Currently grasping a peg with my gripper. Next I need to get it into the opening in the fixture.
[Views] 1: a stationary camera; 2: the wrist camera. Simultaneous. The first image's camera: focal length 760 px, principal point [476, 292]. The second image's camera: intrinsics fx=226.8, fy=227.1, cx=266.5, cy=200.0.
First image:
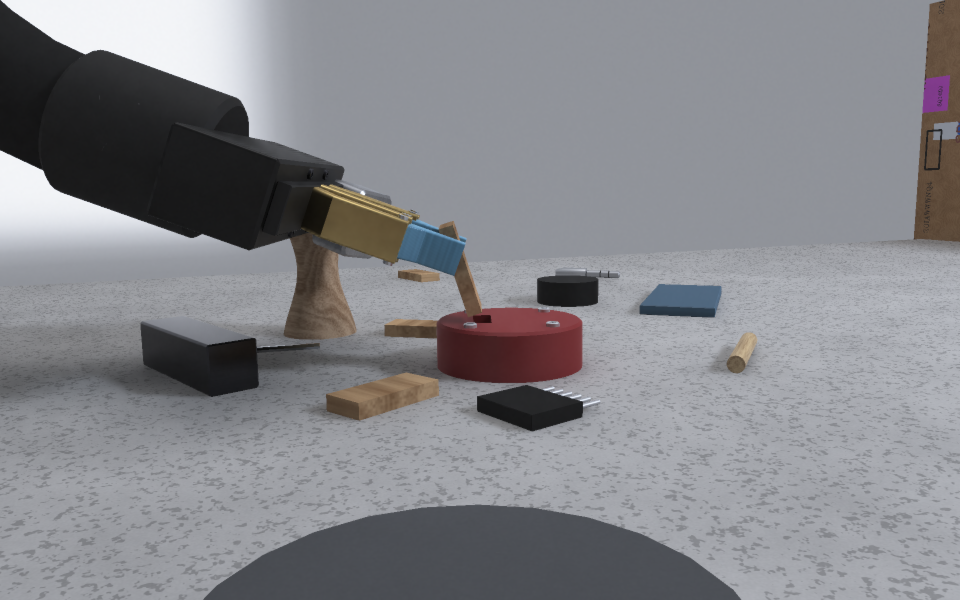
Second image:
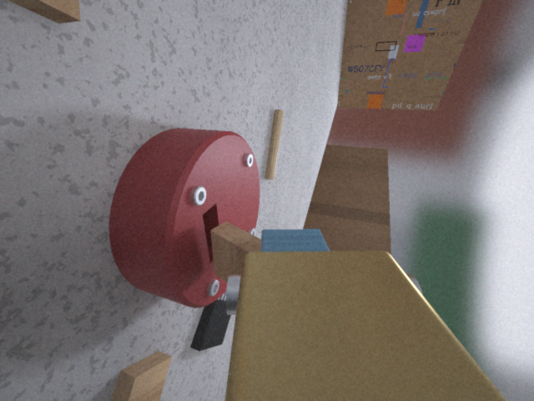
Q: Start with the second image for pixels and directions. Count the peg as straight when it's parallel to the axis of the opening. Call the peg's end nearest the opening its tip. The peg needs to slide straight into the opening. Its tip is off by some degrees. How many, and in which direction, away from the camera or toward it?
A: 11.2 degrees, away from the camera.

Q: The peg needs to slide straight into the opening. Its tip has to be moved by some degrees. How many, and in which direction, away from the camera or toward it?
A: 11.2 degrees, toward the camera.

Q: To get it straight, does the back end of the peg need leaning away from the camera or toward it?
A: Away from the camera

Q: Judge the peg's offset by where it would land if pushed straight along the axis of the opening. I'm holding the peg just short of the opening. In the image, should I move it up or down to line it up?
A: up

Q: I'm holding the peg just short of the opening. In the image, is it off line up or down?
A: down

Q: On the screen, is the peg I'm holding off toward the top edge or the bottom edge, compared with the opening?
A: bottom

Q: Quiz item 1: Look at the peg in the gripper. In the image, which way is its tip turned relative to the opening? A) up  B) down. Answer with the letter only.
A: A

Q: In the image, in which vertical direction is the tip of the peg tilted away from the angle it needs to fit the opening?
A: Up

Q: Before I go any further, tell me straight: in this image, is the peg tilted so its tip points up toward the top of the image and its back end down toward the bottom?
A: Yes
